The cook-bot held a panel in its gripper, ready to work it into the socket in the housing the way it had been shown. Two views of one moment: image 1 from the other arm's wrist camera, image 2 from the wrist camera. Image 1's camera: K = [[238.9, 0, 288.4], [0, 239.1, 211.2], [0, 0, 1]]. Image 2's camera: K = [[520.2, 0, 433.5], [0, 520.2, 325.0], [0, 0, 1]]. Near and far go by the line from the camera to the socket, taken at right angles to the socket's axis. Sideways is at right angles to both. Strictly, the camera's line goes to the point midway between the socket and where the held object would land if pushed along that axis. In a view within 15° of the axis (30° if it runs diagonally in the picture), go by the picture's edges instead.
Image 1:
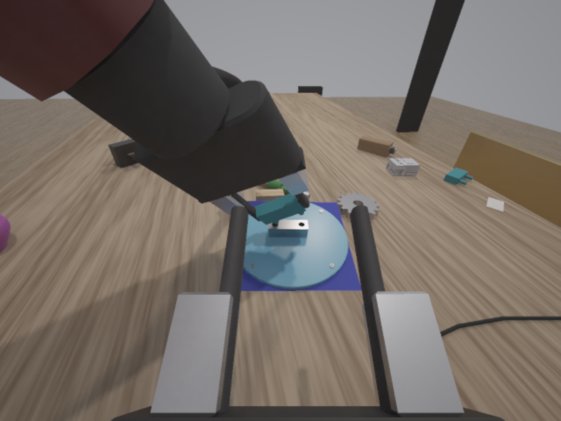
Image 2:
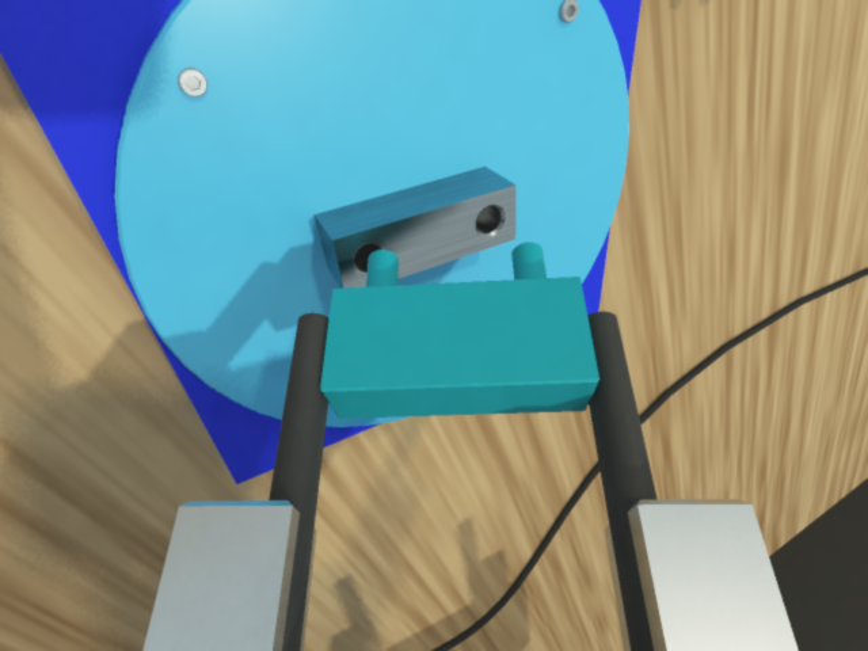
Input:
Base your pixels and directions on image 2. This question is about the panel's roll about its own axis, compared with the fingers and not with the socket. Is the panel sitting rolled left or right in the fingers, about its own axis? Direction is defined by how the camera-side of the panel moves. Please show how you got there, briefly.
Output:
Across its leading end, its midline runs from [369, 258] to [541, 249]
Square in the fingers, that would run from [368, 254] to [541, 253]
So it's rolled about 4° left
So: Left
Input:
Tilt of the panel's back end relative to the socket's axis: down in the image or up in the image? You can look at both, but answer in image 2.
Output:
Down
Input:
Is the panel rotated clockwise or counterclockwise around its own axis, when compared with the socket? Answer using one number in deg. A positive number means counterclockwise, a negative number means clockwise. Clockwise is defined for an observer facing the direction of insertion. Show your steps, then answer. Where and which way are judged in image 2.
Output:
Across its leading end, its midline runs from [369, 258] to [541, 249]
Matched to the socket, that would run from [368, 254] to [541, 253]
So it's rolled about 4° counterclockwise
So: 4
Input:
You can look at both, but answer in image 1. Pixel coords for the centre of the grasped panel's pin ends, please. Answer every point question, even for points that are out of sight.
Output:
[289, 217]
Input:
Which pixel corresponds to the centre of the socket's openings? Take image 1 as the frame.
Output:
[288, 224]
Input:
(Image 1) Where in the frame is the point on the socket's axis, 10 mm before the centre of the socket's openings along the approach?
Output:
[288, 218]
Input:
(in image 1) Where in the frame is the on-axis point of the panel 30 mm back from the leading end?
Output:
[278, 206]
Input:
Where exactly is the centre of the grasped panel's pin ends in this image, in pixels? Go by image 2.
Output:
[454, 254]
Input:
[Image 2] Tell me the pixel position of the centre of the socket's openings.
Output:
[432, 239]
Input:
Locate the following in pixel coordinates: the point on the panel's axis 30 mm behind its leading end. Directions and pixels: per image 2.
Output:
[458, 378]
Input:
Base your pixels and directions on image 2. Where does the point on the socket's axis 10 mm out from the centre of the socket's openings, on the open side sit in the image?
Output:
[452, 258]
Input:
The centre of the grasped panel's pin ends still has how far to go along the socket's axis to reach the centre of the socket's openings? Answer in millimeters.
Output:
10.2 mm
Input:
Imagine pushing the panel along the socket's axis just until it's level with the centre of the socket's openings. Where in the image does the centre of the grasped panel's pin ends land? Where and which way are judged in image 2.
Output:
[434, 235]
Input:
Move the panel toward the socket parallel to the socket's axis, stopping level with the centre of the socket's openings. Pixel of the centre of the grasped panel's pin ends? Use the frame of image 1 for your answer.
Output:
[288, 223]
